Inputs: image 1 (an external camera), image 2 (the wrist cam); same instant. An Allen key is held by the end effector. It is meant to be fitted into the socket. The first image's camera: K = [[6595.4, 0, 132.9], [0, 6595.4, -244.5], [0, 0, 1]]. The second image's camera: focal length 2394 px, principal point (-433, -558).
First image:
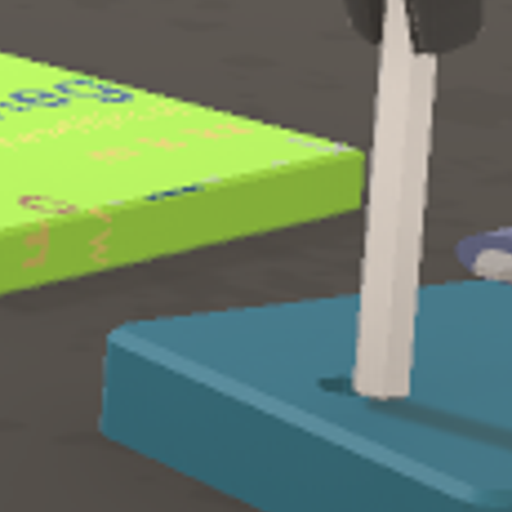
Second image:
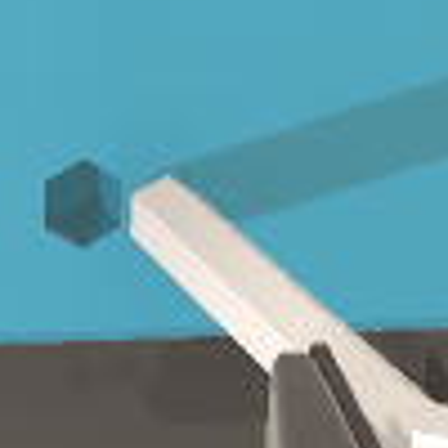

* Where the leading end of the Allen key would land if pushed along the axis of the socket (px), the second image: (159, 209)
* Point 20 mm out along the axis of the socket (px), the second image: (191, 315)
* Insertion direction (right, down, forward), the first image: [-0.07, 0.98, 0.18]
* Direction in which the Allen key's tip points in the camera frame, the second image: [-0.09, 0.00, 1.00]
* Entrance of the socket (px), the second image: (83, 203)
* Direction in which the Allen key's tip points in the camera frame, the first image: [-0.07, 0.98, 0.18]

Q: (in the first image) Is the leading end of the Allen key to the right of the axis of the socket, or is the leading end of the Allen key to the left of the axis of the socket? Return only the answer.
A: Right

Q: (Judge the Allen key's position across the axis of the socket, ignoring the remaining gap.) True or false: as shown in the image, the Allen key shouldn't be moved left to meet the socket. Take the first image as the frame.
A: False
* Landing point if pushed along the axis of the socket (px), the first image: (379, 402)

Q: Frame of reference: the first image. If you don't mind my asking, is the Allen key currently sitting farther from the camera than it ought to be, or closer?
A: closer
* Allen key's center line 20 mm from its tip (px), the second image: (284, 327)
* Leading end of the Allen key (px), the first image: (380, 392)
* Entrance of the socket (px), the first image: (348, 386)
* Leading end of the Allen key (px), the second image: (163, 213)

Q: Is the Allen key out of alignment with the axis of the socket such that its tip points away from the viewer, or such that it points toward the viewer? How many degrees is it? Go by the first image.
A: 0°

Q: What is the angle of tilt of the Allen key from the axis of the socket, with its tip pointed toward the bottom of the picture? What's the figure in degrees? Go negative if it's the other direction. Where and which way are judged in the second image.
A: 0
